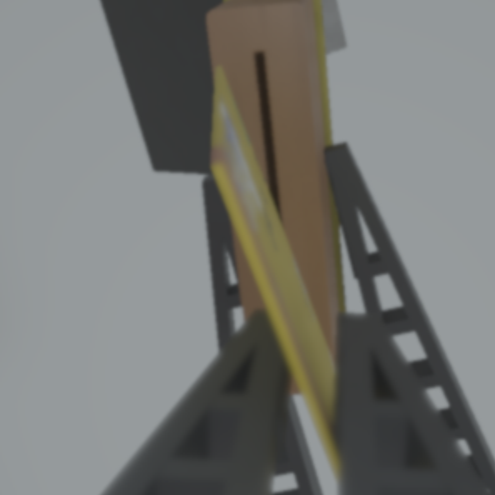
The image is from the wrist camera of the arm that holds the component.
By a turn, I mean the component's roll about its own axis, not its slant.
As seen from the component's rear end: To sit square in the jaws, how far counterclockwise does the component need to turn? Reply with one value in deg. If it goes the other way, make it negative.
-22

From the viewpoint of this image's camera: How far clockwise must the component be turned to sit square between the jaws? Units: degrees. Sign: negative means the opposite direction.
+22

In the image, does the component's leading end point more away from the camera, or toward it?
away

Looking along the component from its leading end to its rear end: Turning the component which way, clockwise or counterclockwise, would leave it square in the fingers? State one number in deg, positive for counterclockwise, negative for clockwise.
+22
